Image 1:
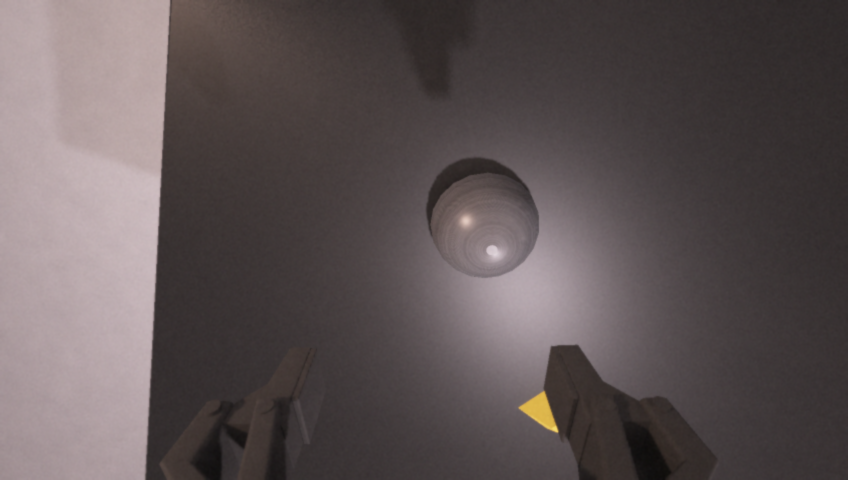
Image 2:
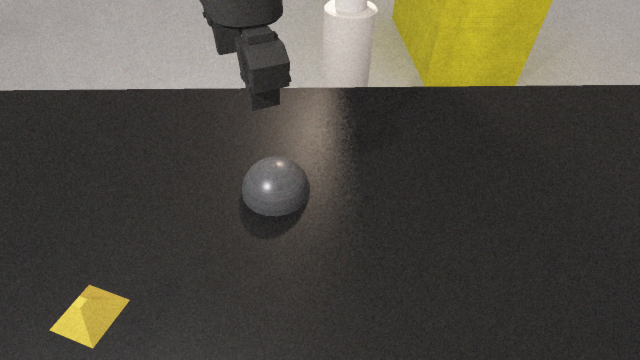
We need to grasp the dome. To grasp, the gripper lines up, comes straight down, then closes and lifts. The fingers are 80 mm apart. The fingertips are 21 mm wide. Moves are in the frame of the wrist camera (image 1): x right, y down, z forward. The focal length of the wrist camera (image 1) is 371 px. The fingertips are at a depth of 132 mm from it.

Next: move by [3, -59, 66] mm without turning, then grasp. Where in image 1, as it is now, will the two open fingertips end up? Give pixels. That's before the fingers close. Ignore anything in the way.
[362, 215] and [511, 213]

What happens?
A finger hits the dome on the way in.

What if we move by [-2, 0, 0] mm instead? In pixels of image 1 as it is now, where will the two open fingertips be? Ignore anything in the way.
[316, 369] and [541, 367]

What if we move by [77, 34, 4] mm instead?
[534, 456] and [754, 455]

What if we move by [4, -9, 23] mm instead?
[346, 328] and [537, 326]

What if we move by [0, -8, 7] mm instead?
[326, 340] and [540, 338]
